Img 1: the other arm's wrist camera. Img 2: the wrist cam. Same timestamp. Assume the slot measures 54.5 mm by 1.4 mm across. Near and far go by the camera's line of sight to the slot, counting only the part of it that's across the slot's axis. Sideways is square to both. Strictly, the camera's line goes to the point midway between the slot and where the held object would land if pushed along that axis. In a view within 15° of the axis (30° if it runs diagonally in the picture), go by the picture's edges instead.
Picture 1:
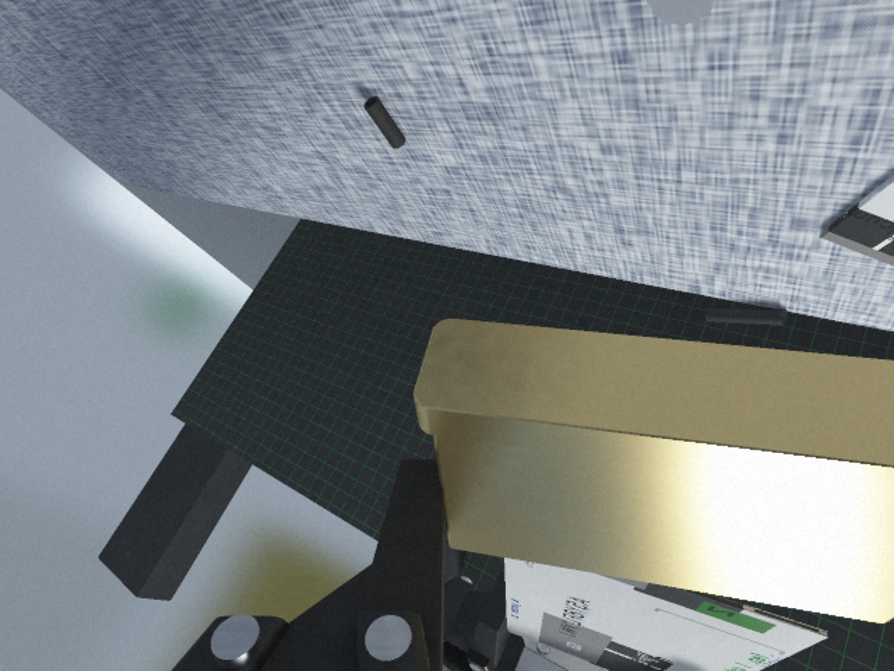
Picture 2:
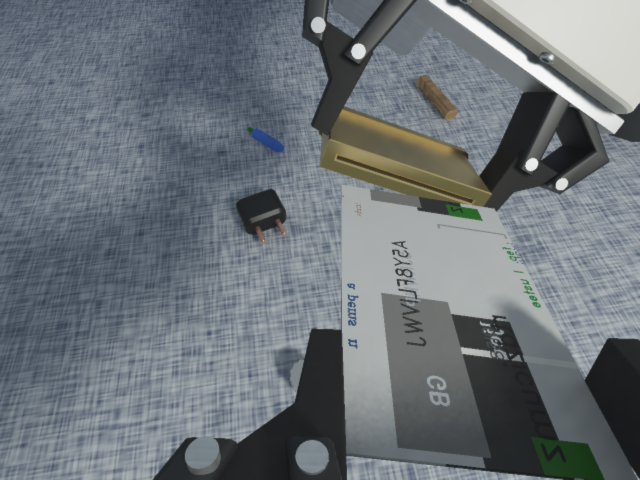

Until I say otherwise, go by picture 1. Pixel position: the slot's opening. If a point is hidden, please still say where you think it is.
[650, 548]

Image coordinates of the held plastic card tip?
[652, 576]

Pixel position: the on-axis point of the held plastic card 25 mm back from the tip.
[629, 612]

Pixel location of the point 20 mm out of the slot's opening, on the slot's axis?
[628, 592]

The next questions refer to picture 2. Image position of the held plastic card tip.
[418, 197]

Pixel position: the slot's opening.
[406, 180]

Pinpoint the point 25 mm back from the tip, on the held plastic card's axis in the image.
[431, 244]

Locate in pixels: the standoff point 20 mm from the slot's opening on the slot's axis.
[416, 208]

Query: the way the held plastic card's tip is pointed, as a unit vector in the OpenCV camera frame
[0.04, -0.64, 0.77]

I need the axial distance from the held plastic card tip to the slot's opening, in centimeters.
1.1

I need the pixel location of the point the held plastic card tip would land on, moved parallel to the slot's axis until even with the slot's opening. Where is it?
[413, 183]

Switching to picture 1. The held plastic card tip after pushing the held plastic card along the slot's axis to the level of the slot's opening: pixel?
[667, 550]

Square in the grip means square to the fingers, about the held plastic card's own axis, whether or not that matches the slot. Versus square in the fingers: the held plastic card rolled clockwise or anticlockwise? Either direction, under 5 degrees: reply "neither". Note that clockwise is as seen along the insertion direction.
clockwise

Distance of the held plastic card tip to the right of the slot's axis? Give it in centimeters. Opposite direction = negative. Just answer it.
0.2

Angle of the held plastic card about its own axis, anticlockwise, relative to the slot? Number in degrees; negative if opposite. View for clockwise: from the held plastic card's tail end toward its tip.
9

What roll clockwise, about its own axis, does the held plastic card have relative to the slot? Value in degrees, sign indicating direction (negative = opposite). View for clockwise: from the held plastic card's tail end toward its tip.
-9

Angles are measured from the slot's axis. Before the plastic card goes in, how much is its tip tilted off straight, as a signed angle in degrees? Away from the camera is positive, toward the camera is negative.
-4°

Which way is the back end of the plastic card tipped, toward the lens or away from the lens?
Away from the lens
